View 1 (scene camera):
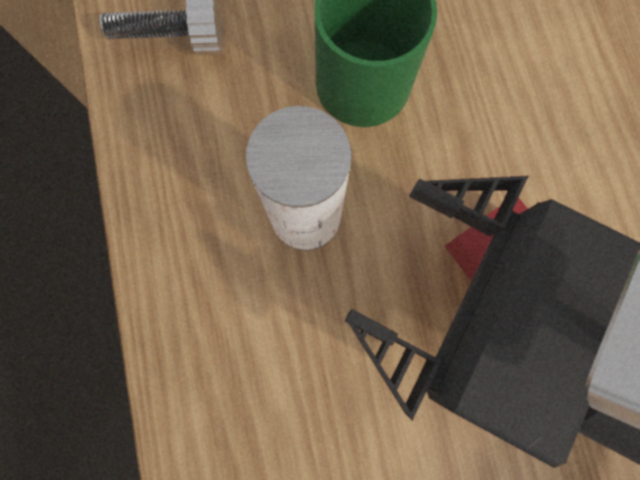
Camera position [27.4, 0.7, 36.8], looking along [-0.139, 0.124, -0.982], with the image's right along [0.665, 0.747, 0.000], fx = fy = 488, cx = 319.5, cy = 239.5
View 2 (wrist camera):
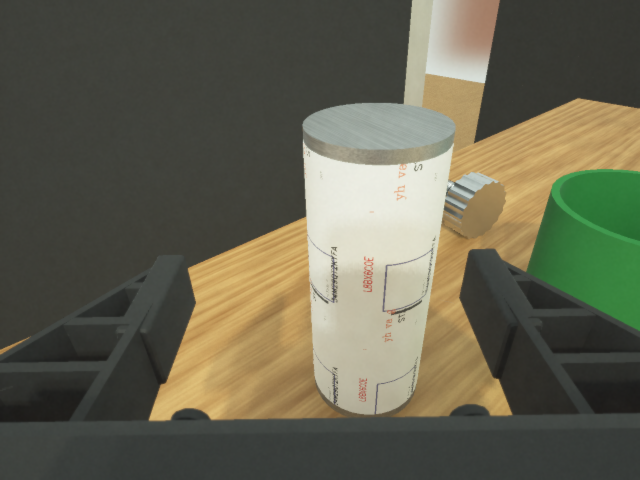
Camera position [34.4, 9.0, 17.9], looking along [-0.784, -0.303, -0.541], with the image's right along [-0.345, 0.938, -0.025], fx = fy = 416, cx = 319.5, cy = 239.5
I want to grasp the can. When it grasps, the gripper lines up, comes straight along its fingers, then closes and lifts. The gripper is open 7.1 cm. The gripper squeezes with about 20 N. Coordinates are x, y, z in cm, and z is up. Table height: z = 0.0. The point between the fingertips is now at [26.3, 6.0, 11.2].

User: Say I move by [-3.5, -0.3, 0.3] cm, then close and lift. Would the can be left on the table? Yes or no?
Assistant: Yes

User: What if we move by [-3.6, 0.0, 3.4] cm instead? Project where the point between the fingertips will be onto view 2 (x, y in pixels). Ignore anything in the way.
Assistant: [366, 109]

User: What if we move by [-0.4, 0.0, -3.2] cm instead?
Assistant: [332, 352]
